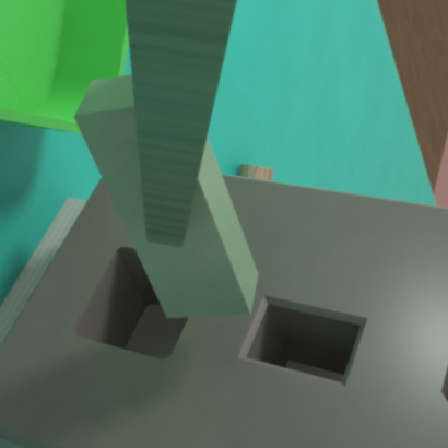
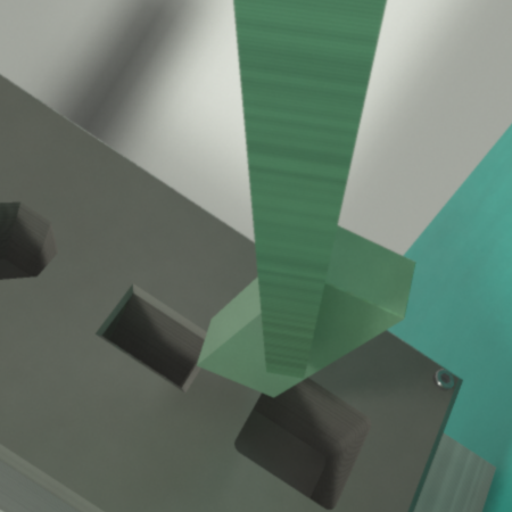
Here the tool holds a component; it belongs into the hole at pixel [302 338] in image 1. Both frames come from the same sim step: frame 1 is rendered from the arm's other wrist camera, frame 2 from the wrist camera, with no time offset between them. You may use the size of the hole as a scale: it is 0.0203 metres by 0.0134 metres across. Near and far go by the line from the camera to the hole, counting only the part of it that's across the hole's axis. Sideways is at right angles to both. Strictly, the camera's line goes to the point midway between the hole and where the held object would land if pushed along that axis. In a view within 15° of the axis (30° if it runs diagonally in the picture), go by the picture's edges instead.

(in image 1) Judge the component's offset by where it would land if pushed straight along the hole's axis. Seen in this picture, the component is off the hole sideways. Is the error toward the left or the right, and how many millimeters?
Toward the left, 14.0 mm

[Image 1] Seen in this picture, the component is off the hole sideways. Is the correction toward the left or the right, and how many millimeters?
Toward the right, 14.0 mm

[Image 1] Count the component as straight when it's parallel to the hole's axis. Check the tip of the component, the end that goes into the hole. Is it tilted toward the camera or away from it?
Toward the camera

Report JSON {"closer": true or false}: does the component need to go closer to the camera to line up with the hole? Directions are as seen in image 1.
{"closer": true}

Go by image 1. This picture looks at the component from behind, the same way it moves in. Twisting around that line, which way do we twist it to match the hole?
Clockwise.
